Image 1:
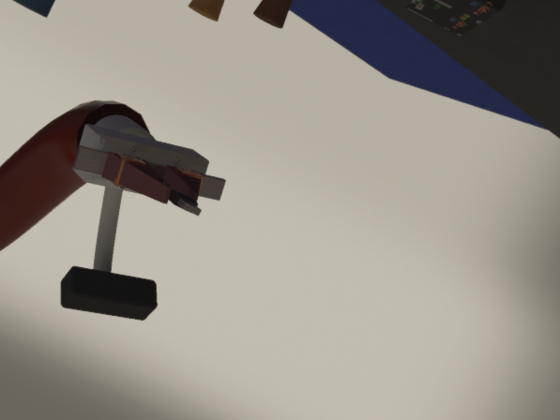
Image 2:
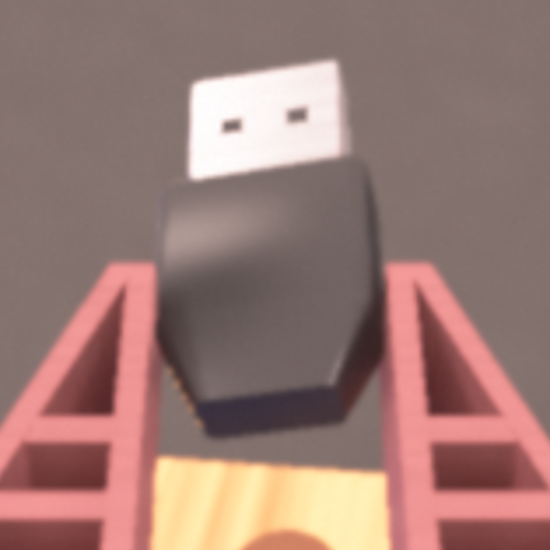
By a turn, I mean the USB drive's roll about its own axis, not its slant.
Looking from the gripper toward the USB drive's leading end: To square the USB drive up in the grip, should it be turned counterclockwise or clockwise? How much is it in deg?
13 degrees clockwise
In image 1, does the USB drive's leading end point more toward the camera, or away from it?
Toward
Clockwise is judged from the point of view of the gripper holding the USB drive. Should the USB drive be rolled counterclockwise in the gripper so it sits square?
No
